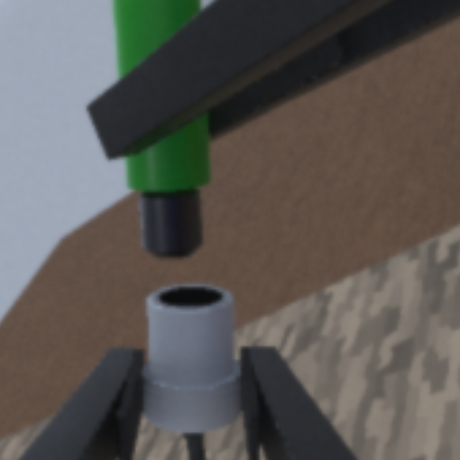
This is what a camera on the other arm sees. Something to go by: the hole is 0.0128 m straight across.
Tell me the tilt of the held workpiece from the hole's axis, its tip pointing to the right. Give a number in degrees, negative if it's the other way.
2.6

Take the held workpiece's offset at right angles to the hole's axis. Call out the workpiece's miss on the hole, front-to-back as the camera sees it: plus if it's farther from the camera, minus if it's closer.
+5 mm

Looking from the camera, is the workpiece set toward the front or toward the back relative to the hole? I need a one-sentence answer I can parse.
It is set toward the back.

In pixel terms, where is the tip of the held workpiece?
[173, 253]

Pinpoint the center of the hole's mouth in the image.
[190, 296]

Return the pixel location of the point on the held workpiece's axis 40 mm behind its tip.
[159, 46]

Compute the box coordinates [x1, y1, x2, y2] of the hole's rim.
[158, 286, 223, 307]

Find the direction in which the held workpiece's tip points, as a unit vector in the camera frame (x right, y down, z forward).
[0.05, 0.97, 0.23]

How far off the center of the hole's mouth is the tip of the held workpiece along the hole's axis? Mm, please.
7 mm

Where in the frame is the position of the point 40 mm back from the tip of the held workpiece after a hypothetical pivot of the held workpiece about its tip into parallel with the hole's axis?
[169, 45]

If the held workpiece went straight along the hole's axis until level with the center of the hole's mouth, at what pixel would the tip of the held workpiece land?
[174, 289]

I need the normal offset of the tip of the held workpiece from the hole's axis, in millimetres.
6 mm
